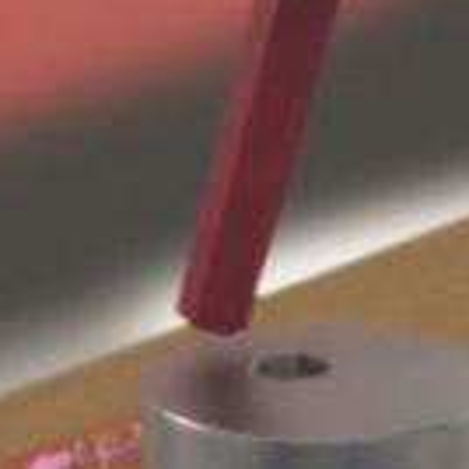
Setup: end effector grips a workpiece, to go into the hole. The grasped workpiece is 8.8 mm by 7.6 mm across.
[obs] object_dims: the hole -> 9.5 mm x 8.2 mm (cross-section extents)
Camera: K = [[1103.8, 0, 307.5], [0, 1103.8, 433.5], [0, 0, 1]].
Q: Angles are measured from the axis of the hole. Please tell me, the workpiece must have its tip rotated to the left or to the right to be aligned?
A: To the right.
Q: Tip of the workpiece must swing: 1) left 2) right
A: 2
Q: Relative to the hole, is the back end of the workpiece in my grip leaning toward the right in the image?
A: Yes
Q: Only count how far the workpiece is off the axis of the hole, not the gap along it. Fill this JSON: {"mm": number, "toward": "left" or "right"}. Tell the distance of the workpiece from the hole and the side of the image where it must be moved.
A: {"mm": 9.3, "toward": "right"}
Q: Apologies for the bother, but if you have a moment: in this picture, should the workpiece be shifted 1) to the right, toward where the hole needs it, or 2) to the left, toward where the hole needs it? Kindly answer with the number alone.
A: 1
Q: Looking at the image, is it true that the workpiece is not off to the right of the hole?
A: Yes
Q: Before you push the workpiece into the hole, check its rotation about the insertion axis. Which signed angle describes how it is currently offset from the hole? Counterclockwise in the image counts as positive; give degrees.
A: -17°
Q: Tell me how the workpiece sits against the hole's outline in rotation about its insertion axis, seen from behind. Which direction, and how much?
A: Clockwise, 17 degrees
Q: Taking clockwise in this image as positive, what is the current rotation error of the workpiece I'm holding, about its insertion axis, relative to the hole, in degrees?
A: +17°
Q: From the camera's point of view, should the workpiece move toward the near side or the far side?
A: Toward the near side.
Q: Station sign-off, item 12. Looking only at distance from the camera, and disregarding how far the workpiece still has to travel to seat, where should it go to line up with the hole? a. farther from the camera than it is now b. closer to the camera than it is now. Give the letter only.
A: b
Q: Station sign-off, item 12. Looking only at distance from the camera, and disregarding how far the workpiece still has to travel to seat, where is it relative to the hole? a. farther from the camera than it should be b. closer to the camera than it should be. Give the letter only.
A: a
